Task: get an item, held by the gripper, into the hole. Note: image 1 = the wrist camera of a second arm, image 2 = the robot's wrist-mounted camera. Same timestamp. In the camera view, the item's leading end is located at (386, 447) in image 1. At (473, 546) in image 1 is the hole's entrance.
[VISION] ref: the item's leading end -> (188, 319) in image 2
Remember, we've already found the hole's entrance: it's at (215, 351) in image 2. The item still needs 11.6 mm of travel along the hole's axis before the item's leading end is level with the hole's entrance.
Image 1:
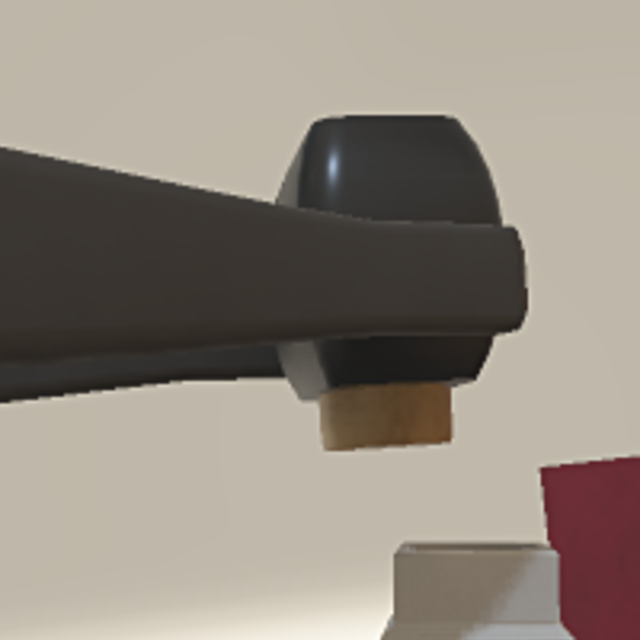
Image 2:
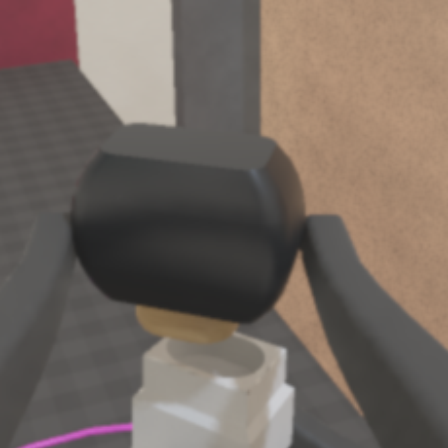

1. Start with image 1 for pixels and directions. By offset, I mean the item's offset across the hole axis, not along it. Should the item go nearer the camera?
Yes
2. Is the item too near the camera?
No
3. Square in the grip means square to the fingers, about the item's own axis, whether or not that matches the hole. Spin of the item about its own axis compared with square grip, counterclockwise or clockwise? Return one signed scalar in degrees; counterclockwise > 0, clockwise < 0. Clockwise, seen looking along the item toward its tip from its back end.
-17
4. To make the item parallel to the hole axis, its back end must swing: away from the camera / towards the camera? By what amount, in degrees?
1° away
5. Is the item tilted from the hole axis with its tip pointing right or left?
Right
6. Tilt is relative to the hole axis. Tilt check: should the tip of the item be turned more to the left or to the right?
left
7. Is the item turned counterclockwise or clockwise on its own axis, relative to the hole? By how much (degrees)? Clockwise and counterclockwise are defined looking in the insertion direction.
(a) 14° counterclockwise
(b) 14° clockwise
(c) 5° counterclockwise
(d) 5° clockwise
a
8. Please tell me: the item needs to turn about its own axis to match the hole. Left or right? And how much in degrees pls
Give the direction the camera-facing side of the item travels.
14° left
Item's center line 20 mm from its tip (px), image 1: (375, 277)
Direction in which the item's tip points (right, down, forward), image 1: [0.06, 1.00, -0.02]
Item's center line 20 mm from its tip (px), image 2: (188, 222)
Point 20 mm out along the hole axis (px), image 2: (217, 259)
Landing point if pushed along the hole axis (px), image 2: (187, 374)
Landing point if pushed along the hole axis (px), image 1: (387, 546)
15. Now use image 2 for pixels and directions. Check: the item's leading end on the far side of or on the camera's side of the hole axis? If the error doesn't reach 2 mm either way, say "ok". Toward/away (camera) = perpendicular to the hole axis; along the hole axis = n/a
Camera's side
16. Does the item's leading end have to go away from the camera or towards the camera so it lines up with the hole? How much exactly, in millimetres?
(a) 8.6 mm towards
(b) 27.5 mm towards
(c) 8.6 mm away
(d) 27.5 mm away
c
